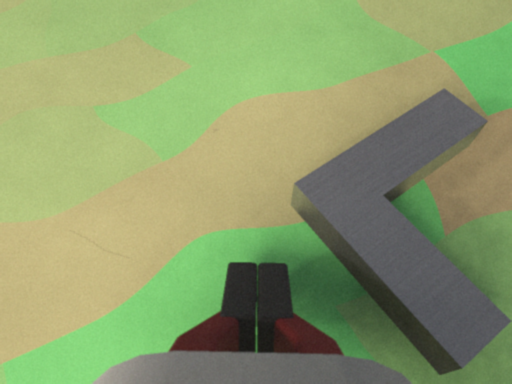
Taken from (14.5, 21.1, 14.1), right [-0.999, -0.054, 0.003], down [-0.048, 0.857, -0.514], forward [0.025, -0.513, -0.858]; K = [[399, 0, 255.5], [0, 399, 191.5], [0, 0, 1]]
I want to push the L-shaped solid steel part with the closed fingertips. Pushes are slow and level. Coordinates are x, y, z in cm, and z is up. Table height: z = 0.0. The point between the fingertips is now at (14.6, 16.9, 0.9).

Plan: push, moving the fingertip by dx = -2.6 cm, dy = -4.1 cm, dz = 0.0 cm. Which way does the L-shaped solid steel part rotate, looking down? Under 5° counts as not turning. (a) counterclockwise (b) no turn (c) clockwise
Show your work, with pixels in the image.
The push goes from (257, 284) to (328, 184).
In the image, it goes mostly up.
The center of mass is at (396, 204).
The push's line passes left of the center of mass.
Pushing up, left of the center of mass, turns it clockwise.
Answer: c

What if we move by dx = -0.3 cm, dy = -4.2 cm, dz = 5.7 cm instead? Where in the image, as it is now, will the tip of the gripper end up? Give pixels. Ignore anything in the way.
(279, 66)

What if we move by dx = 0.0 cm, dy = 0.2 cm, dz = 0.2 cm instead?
(257, 289)
